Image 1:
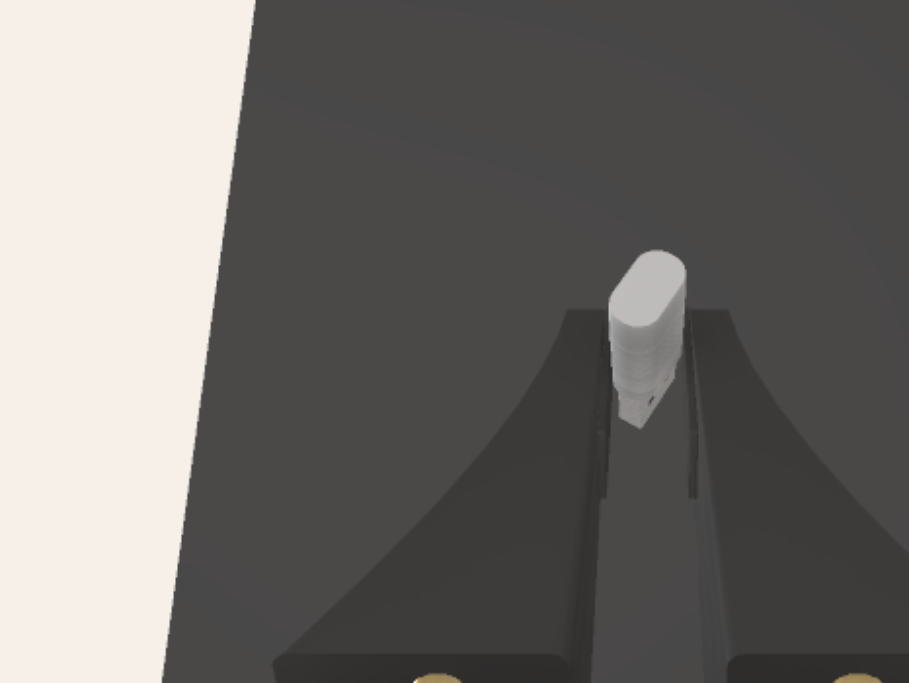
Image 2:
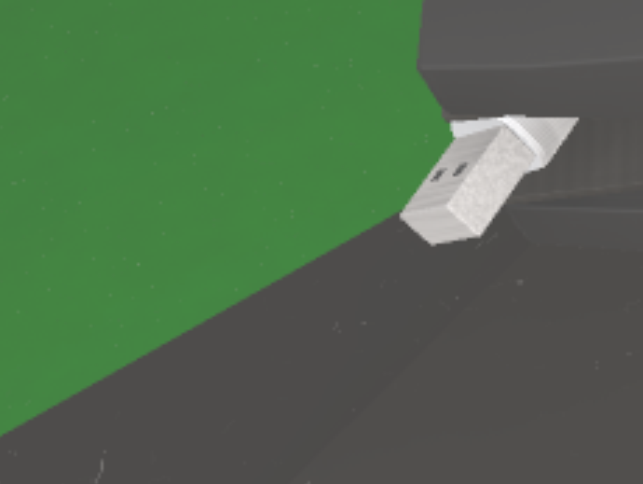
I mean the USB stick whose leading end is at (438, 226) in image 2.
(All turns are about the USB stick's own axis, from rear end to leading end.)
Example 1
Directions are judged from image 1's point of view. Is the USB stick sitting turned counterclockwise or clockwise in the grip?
Clockwise

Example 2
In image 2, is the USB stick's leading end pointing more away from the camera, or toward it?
Toward

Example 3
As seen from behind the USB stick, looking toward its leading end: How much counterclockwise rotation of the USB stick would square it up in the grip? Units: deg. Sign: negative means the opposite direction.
30.9
